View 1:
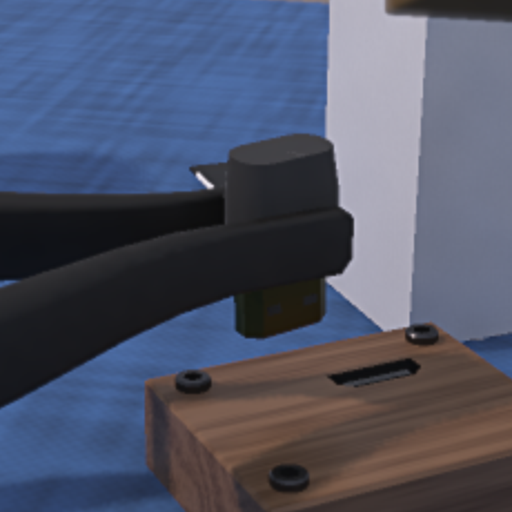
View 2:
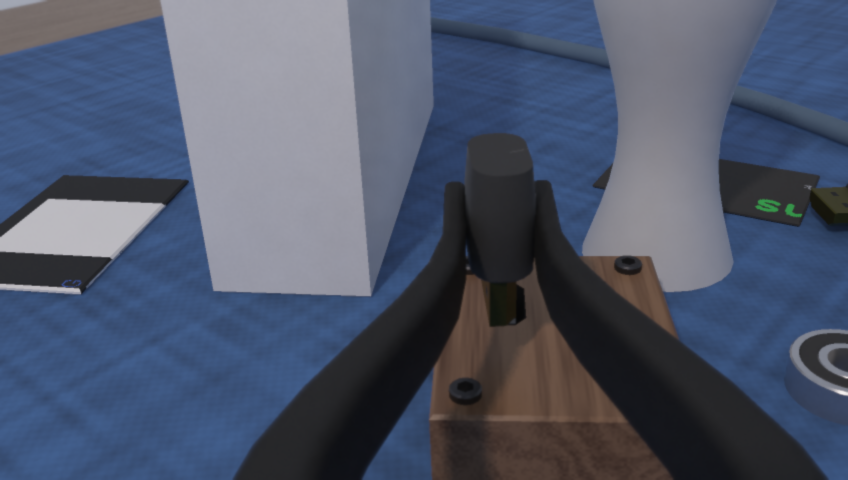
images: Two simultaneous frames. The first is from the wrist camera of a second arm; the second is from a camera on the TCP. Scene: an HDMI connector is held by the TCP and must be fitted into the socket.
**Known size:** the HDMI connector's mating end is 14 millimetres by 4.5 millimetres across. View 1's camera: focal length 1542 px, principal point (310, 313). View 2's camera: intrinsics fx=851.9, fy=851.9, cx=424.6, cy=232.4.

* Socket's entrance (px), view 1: (377, 373)
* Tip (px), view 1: (284, 325)
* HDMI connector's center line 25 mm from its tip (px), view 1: (281, 163)
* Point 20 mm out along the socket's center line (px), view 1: (383, 250)
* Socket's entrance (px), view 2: (511, 302)
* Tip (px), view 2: (498, 301)
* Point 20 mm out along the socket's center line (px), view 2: (512, 206)
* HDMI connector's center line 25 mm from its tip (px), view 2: (499, 166)
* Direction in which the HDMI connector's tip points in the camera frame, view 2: [0.04, 0.86, 0.51]
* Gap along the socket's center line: 9.7 mm
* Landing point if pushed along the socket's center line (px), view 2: (498, 349)
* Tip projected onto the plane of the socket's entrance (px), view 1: (283, 385)
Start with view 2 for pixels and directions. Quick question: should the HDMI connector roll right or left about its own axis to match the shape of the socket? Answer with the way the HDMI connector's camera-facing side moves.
Left
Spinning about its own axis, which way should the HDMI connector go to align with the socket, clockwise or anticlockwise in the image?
It should go clockwise.
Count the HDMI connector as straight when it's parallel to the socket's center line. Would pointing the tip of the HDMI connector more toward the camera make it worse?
No
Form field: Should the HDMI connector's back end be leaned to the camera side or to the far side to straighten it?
The back end should be leaned 2° to the far side.
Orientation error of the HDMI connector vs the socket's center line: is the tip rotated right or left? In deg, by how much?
0°
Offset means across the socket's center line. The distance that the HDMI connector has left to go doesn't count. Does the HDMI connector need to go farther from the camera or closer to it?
Farther from the camera, by 14.8 mm.
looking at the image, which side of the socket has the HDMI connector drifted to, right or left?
left
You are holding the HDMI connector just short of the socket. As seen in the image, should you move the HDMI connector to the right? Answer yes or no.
Yes
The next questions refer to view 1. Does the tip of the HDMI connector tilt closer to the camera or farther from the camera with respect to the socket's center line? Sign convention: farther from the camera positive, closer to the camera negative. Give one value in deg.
1
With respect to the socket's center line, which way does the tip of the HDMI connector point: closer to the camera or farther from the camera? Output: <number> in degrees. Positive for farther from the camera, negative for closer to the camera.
1
